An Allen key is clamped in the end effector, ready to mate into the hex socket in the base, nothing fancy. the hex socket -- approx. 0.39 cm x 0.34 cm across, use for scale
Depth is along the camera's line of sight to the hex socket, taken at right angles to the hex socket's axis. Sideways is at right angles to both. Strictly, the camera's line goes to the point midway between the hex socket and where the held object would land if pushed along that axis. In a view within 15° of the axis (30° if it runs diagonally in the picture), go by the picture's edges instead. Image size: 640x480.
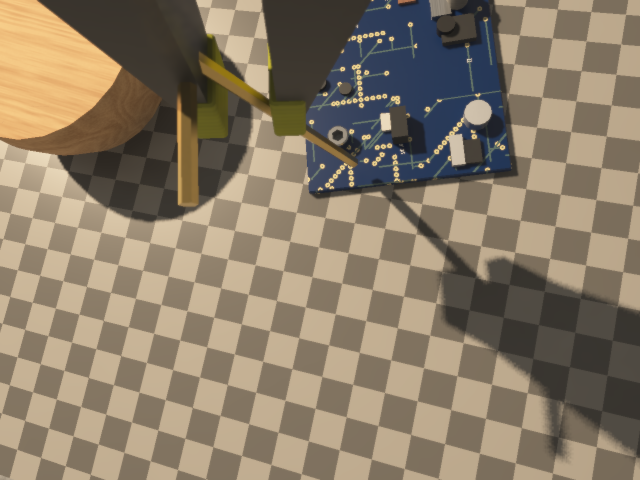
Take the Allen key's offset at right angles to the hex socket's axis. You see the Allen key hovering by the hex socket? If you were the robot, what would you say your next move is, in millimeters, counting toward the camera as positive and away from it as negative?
-11.3 mm
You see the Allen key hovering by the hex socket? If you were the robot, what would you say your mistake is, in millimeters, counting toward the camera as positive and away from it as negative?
+11.3 mm
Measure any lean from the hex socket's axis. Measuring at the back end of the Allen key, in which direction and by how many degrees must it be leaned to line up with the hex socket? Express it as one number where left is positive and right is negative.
-14°
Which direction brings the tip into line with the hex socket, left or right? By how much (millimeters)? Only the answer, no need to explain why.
1.0 mm left
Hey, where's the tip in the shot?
(353, 162)
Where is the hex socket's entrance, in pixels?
(337, 135)
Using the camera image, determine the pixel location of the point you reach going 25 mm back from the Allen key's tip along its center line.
(317, 138)
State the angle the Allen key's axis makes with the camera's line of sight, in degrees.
27
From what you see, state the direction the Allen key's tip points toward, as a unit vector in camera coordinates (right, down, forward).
[0.44, 0.11, 0.89]
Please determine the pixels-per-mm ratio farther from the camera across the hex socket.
3.0
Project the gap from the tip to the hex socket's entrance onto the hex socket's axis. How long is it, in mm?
2.5 mm
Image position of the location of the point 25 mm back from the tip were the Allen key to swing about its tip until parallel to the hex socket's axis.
(340, 133)
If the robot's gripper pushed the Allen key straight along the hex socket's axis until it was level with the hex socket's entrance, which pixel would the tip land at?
(354, 165)
